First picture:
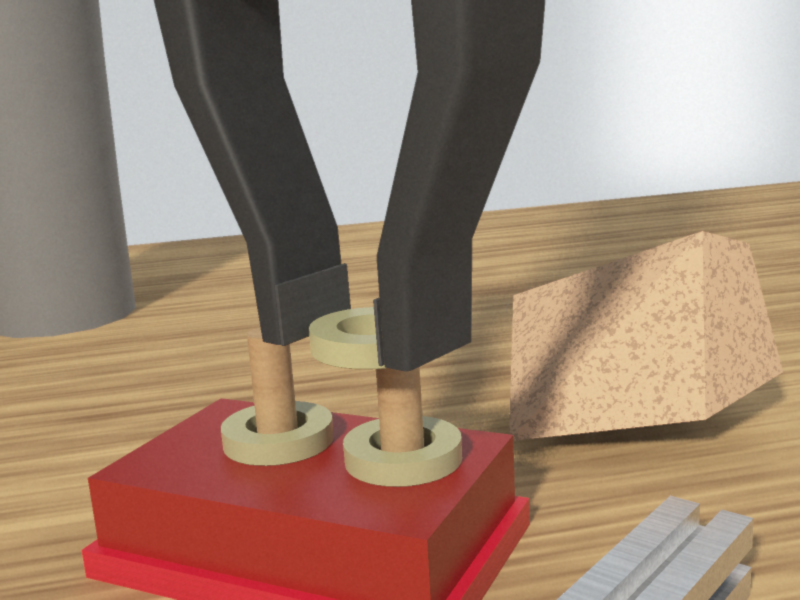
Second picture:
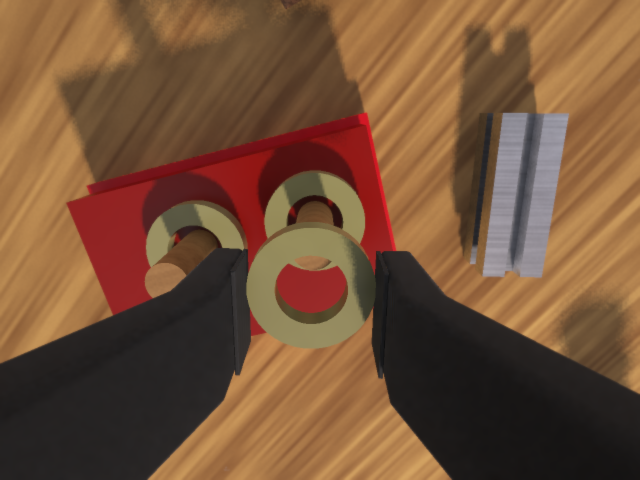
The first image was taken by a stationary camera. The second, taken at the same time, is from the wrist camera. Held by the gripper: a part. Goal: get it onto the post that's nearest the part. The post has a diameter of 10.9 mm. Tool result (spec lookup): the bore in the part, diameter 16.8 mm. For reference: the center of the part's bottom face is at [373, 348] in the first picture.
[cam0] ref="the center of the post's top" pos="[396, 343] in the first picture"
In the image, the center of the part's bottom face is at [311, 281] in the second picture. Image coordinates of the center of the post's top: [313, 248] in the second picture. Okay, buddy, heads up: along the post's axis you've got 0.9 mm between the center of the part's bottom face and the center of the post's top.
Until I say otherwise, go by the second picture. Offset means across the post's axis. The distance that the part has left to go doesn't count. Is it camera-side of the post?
No.

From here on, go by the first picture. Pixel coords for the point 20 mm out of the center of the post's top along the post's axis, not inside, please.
[391, 263]

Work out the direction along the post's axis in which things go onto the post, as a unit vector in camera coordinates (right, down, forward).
[0.06, 0.96, 0.26]

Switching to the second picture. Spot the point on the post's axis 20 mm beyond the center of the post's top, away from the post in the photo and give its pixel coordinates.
[311, 279]

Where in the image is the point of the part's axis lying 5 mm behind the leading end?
[311, 288]

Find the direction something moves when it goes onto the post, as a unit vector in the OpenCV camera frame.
[0.01, -0.27, 0.96]

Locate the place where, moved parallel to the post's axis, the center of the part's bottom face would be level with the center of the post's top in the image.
[311, 279]

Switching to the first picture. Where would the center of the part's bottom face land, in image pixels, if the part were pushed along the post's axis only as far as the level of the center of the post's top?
[373, 352]

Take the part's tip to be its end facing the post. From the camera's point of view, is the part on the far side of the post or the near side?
The near side
